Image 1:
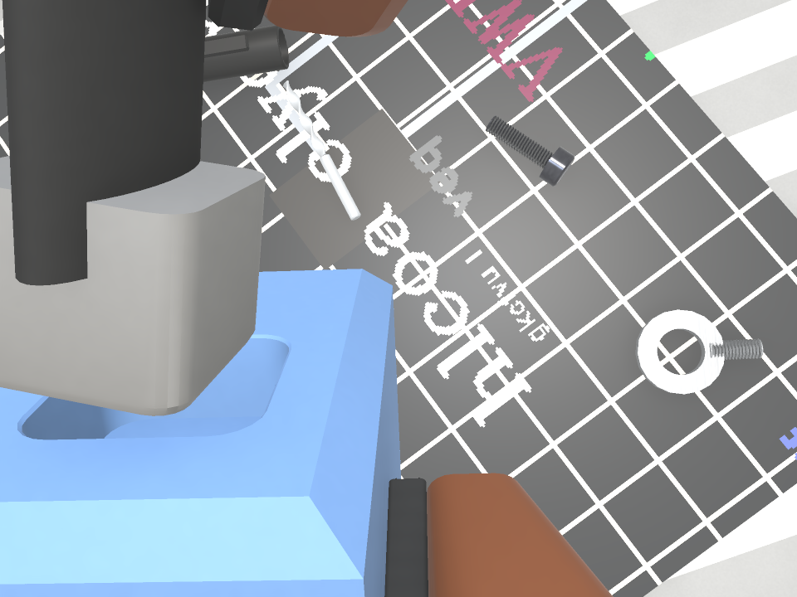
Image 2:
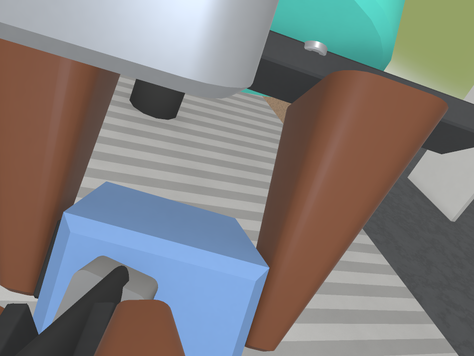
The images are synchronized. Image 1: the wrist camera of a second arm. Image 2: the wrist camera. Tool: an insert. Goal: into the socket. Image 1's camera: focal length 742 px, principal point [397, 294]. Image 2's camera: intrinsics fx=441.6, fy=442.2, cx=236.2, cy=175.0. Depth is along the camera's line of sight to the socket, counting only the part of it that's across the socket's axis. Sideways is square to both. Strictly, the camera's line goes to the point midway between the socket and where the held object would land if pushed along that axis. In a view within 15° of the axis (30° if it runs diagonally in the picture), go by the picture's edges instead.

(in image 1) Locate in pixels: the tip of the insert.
[120, 352]
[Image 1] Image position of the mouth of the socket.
[168, 379]
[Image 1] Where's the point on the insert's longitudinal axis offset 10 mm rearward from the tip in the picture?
[121, 143]
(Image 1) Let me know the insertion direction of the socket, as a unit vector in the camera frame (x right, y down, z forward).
[0.04, 0.94, 0.33]
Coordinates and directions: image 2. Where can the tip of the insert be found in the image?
[116, 297]
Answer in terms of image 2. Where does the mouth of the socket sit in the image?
[109, 312]
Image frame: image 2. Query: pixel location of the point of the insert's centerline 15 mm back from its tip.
[79, 338]
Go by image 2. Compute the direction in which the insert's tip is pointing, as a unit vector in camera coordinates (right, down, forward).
[0.02, -0.05, 1.00]
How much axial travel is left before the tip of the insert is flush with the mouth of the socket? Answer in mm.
3.5 mm
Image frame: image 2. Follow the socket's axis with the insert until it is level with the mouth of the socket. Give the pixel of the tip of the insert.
[119, 288]
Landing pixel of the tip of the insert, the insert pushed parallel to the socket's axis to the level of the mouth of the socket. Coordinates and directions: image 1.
[132, 417]
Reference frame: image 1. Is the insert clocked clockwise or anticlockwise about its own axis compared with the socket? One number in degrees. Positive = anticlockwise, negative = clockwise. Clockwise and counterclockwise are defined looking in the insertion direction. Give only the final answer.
-7
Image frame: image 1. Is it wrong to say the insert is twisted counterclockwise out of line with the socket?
Yes
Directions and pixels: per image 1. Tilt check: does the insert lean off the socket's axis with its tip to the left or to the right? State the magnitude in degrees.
Left, 9°
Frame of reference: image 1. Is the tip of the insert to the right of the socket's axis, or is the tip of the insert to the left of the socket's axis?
Left
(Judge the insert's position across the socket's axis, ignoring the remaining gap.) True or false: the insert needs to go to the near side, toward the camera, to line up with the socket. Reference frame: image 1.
False
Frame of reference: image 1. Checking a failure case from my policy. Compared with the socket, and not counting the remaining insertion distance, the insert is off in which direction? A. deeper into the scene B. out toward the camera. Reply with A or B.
B
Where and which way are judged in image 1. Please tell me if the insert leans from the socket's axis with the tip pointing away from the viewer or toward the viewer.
Away
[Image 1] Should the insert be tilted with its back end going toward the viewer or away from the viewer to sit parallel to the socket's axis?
Away
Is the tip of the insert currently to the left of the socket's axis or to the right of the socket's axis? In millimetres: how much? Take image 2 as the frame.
Right, 0.2 mm
